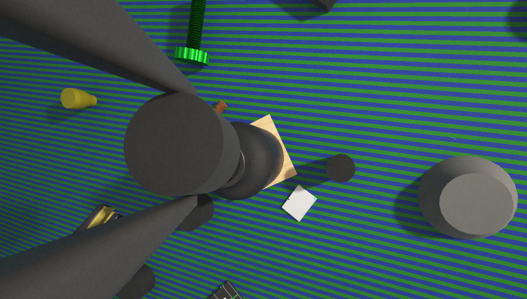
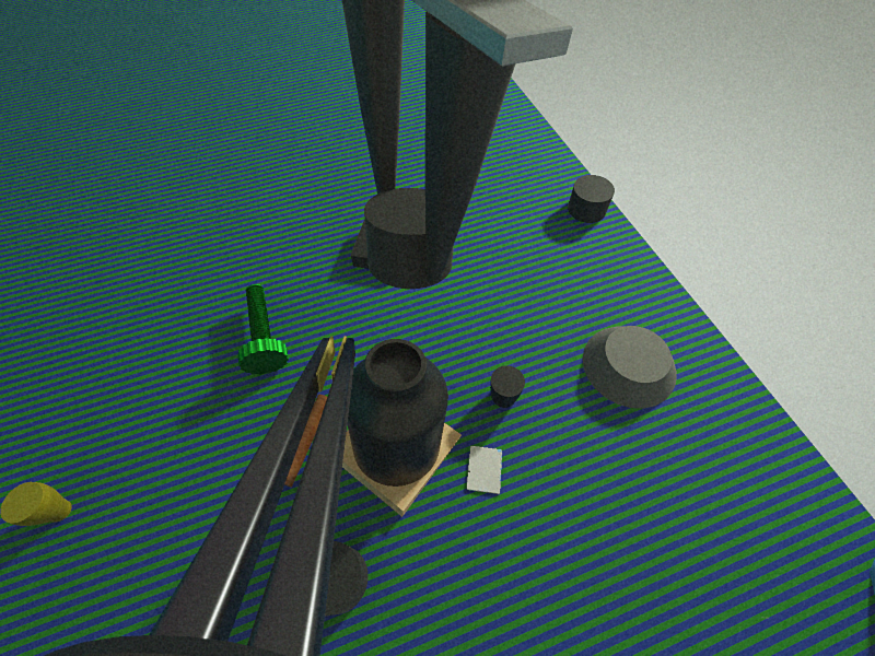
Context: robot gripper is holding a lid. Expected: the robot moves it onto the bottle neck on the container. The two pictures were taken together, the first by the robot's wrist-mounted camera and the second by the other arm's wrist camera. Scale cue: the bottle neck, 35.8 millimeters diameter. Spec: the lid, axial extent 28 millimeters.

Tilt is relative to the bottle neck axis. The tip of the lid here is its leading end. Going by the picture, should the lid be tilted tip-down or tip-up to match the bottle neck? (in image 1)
tip-up
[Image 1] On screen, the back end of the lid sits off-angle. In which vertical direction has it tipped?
Up
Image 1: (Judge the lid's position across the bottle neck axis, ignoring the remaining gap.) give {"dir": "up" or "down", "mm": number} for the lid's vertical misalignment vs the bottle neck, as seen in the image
{"dir": "up", "mm": 8}
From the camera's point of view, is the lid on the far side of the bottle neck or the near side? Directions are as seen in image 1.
The near side
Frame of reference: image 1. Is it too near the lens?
Yes
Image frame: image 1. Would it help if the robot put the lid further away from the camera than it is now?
Yes
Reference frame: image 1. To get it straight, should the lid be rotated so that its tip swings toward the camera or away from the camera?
Toward the camera
